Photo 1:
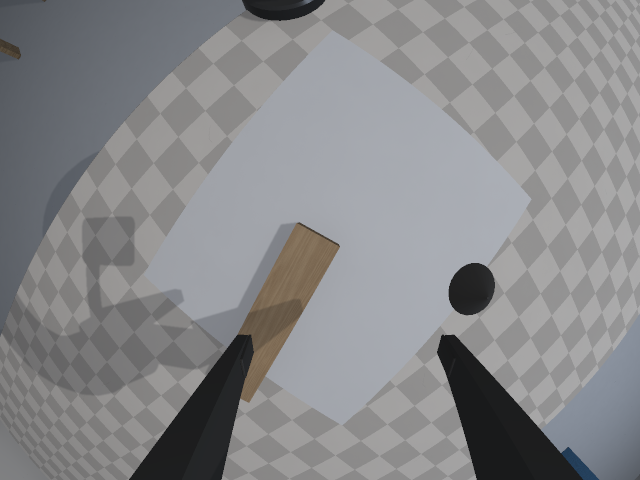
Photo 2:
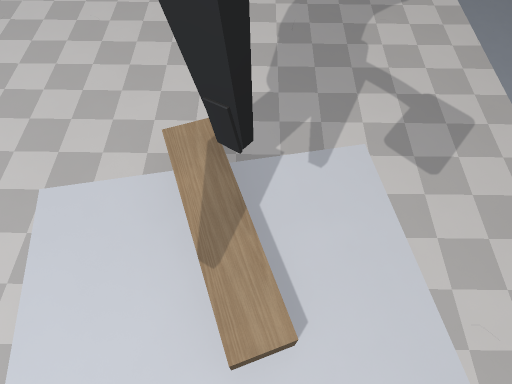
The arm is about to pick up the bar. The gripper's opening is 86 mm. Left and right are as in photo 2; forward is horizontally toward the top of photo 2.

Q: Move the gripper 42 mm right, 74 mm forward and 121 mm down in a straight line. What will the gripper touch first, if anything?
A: The bar
